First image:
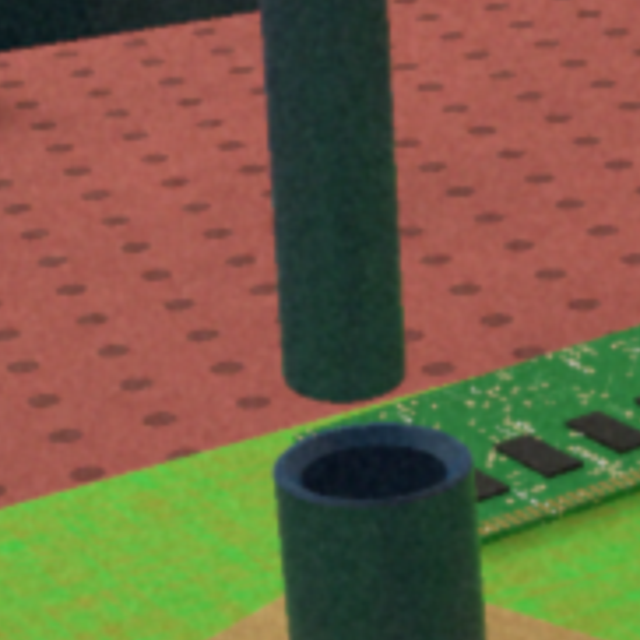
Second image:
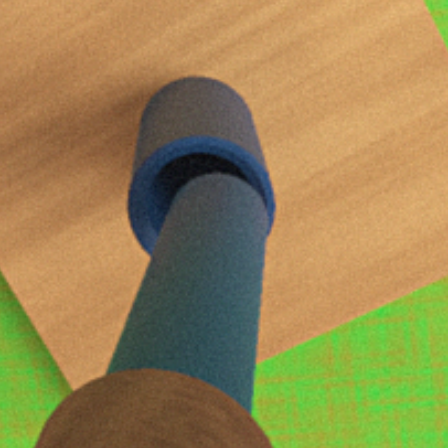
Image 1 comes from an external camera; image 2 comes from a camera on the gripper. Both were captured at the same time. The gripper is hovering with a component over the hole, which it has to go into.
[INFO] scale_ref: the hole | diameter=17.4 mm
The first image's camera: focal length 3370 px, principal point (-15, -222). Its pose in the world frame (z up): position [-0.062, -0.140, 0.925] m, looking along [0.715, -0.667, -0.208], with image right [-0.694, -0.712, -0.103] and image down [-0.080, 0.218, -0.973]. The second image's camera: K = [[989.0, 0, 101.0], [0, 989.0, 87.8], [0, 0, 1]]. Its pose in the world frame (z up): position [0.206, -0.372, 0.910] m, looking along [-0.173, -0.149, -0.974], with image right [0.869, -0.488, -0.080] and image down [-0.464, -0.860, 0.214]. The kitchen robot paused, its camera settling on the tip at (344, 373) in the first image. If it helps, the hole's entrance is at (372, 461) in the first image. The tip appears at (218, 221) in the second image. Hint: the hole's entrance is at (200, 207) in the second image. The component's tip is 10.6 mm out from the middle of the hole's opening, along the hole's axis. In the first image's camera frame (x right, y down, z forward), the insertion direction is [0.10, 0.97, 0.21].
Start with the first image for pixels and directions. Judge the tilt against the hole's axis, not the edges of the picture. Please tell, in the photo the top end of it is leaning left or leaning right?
right
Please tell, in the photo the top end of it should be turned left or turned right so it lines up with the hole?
left
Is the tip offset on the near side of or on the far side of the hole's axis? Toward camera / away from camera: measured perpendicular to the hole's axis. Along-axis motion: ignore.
Far side
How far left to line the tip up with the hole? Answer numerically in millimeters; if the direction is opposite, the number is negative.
-2.4
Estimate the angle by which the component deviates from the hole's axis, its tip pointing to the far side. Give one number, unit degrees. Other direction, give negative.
6.2
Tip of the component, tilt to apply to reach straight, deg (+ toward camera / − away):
6.2°
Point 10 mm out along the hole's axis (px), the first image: (365, 382)
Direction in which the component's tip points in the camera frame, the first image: [0.08, 0.95, 0.32]
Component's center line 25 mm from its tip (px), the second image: (202, 288)
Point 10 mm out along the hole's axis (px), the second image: (202, 230)
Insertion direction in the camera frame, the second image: [0.08, -0.21, 0.97]
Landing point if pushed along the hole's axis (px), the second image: (215, 197)
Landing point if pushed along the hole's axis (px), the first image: (351, 457)
